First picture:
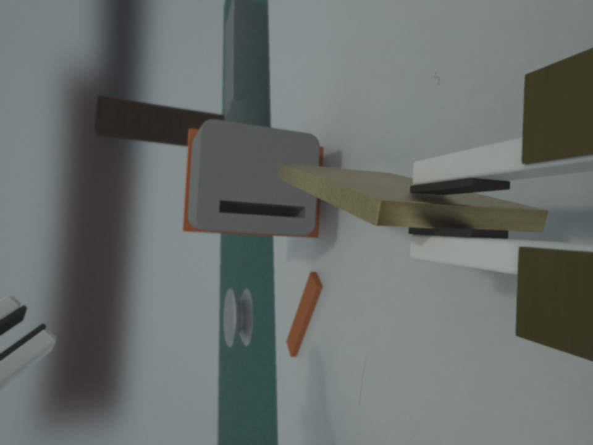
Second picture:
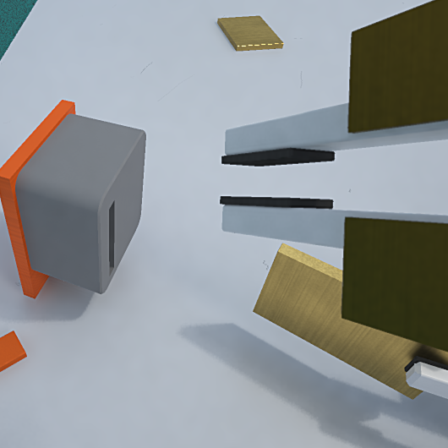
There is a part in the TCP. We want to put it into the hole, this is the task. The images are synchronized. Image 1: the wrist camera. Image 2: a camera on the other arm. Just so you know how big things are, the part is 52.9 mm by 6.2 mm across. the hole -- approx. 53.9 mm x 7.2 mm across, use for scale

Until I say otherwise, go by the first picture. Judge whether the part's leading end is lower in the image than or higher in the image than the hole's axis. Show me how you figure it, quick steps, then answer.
Leading end at (337, 175), hole at (264, 209)
Gap along the axis ≈ 78.0 mm
Pushed straight in, it lands at (280, 187)
Its miss has a component of 19.0 px up in the image
Scale that way ≈ 1.64 px/mm
Offset = 19.0 / 1.64 = 11.6 mm
Final answer: Higher
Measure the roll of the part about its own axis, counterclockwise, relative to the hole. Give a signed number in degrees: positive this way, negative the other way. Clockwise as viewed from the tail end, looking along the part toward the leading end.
1
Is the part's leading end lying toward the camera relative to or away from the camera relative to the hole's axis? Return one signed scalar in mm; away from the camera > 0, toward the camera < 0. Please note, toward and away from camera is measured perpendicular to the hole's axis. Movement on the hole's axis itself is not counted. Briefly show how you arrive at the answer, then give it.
The first picture: leading end at (337, 175), hole at (264, 209)
The second picture: leading end at (266, 279), hole at (111, 241)
Let g be the gap along the axis, d the offset away from the first picture's camera, and s the offset downward in the first picture
s ≈ -11.6 mm
In the first picture it looks 32.2 mm out along the axis: 0.27 g + 0.96 d + 0.09 s = 32.2
In the second picture it looks 79.7 mm out along the axis: 0.97 g + 0.22 d - 0.1 s = 79.7
Solving: g = 78.1 mm, d = 12.7 mm
Final answer: 12.7
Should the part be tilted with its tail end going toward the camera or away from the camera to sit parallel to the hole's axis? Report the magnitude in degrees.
Away, 3°
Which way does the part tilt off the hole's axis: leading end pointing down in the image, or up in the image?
Up
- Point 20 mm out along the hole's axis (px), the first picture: (273, 208)
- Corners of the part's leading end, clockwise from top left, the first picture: (279, 162), (391, 173), (388, 186), (277, 177)
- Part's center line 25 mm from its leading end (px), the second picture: (317, 305)
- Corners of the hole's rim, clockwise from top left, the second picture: (114, 199), (114, 267), (109, 276), (108, 209)
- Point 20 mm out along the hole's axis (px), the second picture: (148, 252)
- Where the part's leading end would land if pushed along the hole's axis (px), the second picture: (121, 234)
